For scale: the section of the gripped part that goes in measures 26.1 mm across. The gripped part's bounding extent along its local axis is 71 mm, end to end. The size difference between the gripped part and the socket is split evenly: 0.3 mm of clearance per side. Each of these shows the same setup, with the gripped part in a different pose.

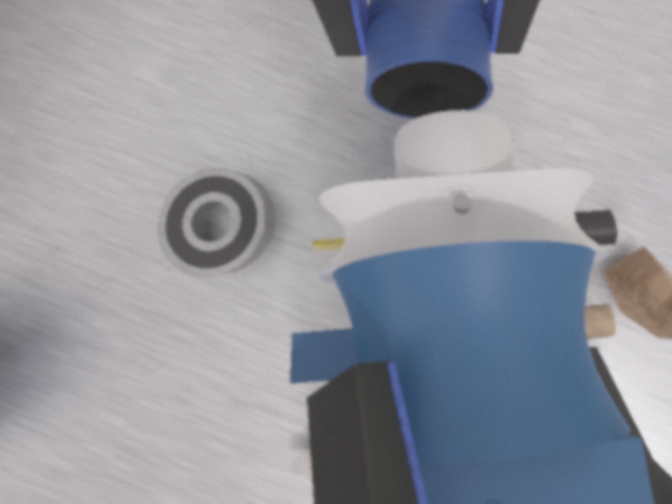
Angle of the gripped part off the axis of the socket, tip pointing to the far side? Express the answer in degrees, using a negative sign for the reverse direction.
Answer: -2.4
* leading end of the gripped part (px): (451, 133)

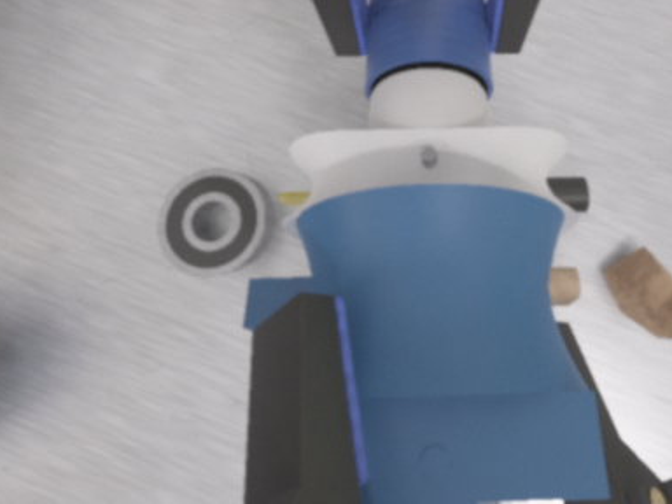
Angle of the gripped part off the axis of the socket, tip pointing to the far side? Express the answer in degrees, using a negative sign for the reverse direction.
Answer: 0.0
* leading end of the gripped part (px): (428, 97)

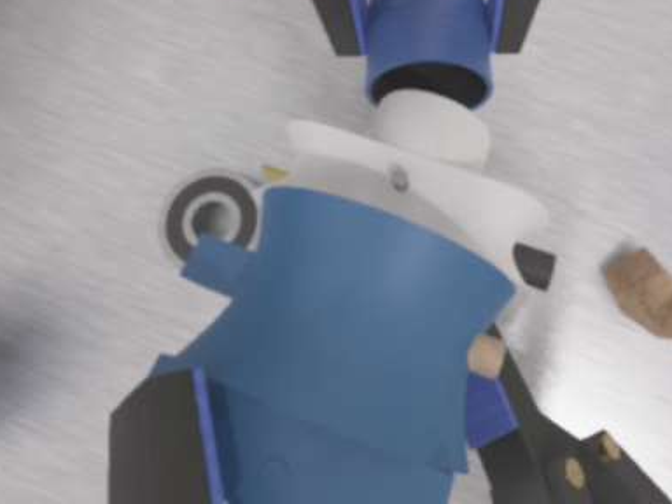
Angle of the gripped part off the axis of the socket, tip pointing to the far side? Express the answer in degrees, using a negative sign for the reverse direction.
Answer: 1.0
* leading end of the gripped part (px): (435, 121)

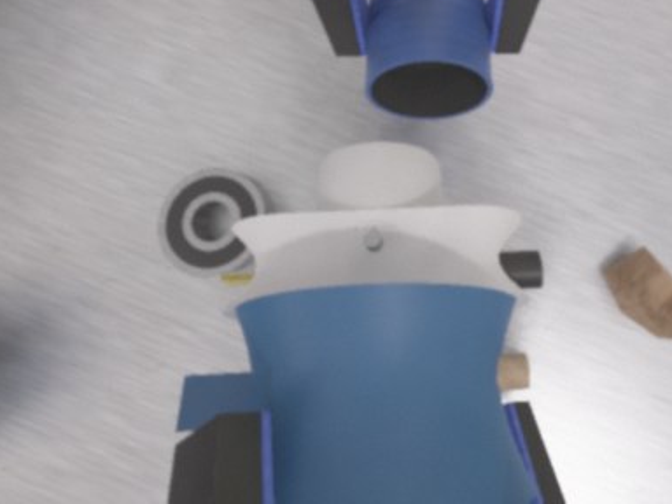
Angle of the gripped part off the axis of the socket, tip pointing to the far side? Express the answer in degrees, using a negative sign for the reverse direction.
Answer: 0.6
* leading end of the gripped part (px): (380, 165)

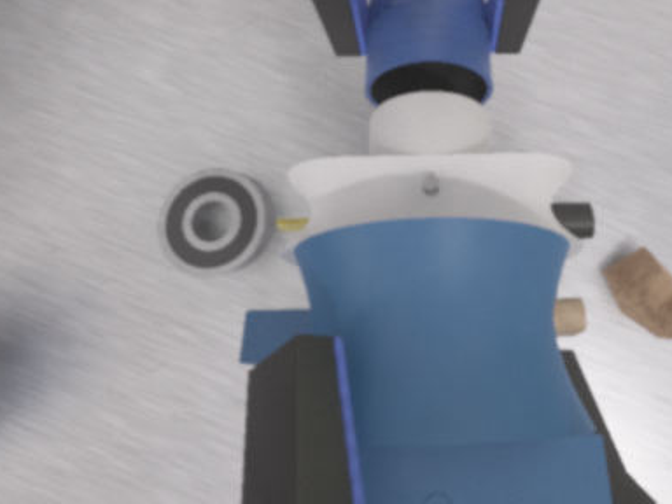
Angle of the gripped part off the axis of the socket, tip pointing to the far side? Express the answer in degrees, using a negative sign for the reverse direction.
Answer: 0.0
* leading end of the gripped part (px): (429, 118)

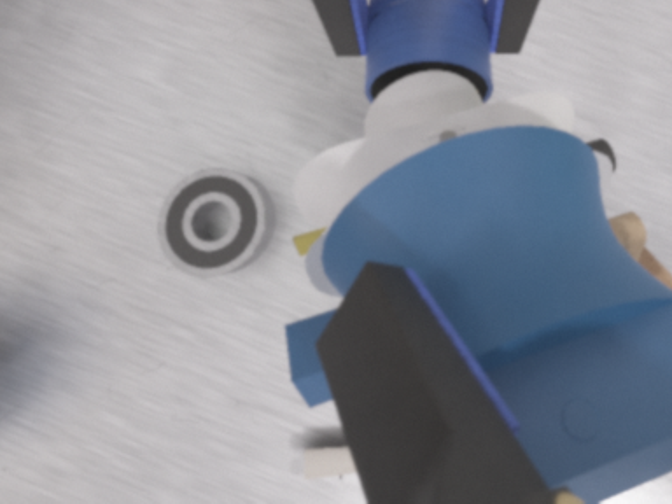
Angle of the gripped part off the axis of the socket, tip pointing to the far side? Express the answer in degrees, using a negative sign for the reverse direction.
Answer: 16.7
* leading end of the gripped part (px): (421, 114)

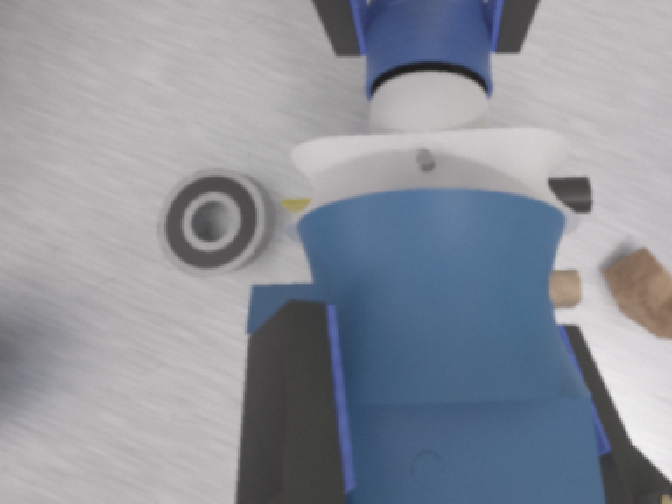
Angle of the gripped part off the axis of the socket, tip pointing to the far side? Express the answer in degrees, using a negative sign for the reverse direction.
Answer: 0.0
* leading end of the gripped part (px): (429, 100)

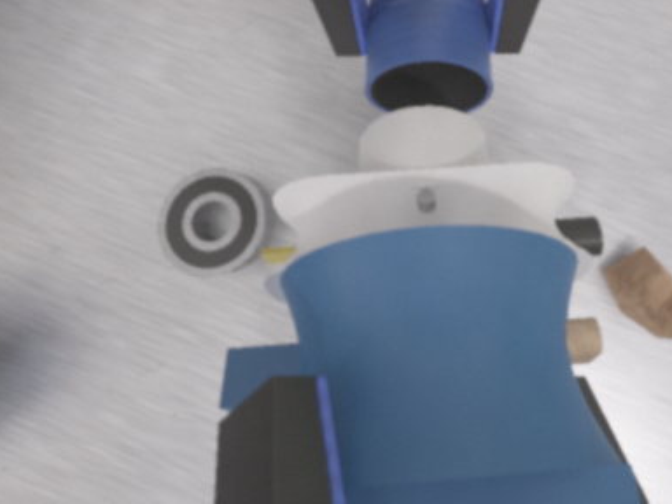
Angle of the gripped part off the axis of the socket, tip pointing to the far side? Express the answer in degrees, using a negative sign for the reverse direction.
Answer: 6.4
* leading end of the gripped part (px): (422, 138)
